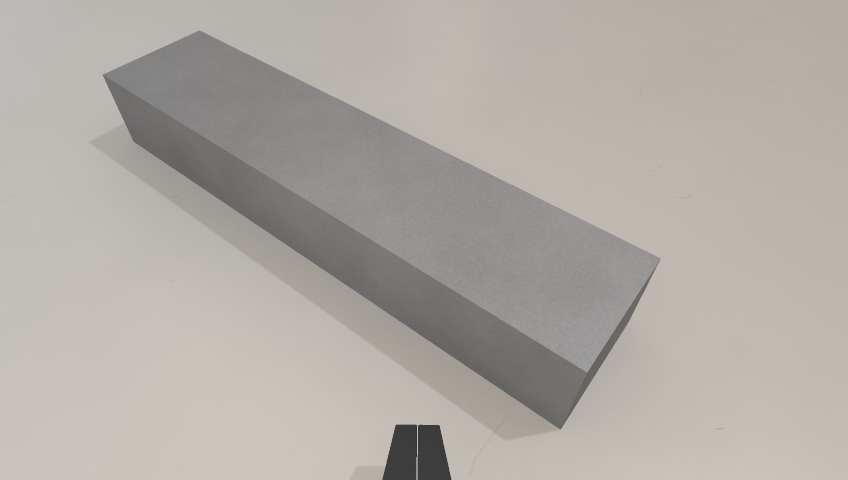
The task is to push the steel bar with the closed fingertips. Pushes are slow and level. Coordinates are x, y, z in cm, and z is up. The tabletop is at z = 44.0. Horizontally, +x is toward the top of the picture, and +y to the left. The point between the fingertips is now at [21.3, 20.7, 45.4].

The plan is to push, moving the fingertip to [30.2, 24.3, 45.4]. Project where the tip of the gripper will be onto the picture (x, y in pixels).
[305, 162]

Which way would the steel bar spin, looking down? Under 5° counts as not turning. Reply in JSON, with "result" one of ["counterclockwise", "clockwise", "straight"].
{"result": "straight"}

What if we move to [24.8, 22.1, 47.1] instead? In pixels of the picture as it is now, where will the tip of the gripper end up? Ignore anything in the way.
[354, 261]

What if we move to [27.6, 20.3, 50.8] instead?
[442, 45]

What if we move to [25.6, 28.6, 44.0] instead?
[129, 309]
